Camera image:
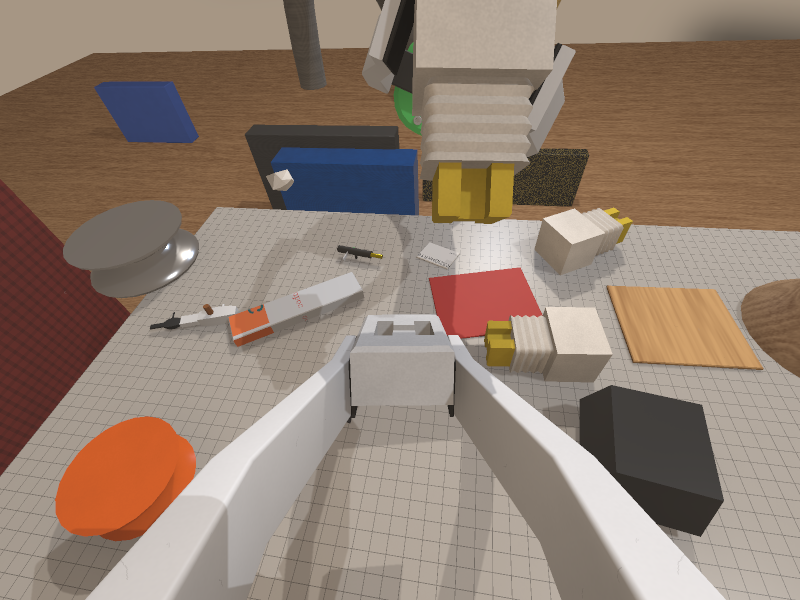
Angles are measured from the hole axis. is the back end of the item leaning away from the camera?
yes
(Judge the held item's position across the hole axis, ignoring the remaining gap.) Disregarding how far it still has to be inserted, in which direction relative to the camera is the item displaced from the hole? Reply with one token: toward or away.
toward
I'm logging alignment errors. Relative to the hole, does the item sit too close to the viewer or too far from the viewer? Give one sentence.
It sits too close to the viewer.
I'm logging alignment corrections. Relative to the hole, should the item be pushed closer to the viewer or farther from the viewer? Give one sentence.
It should be pushed farther from the viewer.
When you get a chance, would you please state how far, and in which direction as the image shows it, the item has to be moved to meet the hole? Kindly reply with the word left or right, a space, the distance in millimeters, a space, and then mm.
left 22 mm
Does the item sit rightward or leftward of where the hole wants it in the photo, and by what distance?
Rightward, 22 mm
